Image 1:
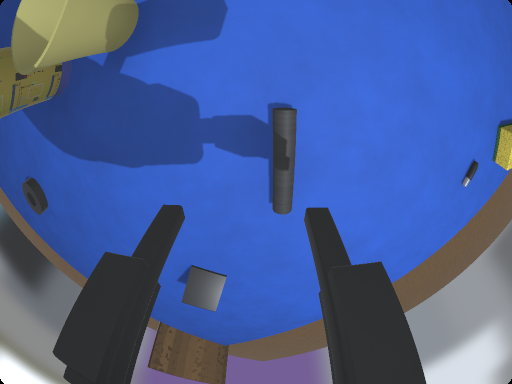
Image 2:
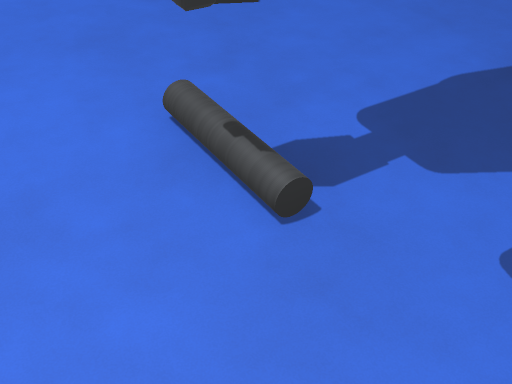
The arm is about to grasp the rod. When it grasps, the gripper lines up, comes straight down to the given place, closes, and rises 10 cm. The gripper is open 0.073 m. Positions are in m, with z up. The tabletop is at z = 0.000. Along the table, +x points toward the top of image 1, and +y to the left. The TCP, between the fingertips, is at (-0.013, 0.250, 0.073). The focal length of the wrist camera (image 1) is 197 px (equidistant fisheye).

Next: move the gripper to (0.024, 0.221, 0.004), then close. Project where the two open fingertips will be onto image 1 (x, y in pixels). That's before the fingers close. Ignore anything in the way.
(239, 124) and (326, 127)

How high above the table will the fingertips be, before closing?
0.004 m

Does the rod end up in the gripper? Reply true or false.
true

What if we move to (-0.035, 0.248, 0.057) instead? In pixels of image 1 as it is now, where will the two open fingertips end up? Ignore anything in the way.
(199, 221) and (298, 223)

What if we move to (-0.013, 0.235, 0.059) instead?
(211, 198) and (321, 200)
